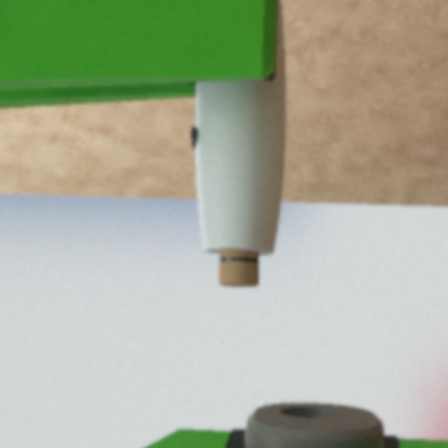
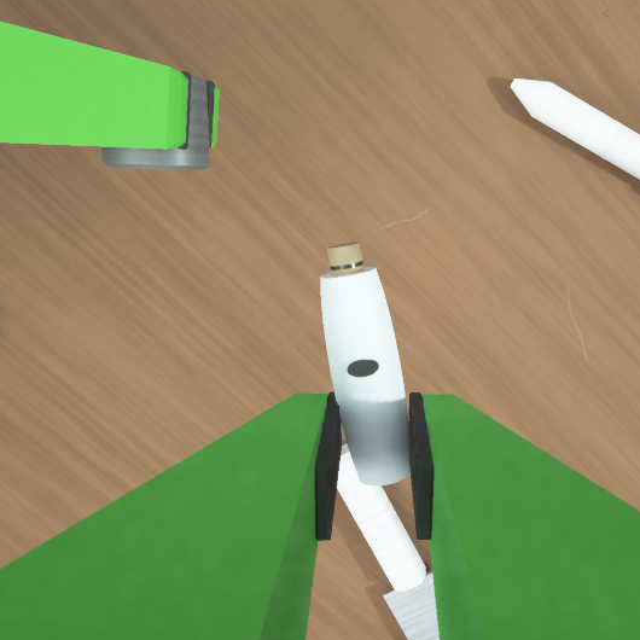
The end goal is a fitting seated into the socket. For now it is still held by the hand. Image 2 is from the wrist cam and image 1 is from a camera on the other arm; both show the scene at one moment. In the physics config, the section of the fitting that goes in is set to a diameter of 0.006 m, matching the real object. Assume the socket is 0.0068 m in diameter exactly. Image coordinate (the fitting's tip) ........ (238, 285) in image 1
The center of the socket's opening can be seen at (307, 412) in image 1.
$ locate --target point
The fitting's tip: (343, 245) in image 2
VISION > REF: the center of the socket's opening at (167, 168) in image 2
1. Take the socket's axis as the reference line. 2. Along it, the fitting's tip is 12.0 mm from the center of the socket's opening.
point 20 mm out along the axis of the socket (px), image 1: (314, 248)
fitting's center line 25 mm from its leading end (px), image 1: (241, 116)
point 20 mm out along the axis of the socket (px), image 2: (175, 274)
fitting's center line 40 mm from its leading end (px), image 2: (380, 448)
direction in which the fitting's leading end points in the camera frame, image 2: [-0.15, -0.95, -0.28]
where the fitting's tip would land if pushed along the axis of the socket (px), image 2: (342, 176)
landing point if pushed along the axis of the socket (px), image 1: (236, 365)
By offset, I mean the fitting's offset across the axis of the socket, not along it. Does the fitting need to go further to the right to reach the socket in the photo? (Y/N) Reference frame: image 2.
N
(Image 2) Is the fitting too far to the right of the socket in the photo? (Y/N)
Y
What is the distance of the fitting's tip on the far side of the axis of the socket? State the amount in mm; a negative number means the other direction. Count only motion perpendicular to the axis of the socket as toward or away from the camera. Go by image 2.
-16
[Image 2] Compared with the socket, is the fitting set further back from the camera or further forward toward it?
Further forward
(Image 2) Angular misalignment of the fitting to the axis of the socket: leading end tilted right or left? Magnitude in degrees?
left, 10 degrees
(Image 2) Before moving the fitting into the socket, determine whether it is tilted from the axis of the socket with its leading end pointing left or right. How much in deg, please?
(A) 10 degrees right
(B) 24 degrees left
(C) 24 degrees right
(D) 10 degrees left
D
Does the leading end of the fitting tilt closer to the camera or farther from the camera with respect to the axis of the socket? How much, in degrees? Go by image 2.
farther, 3 degrees
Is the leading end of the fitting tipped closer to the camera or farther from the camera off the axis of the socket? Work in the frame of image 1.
closer
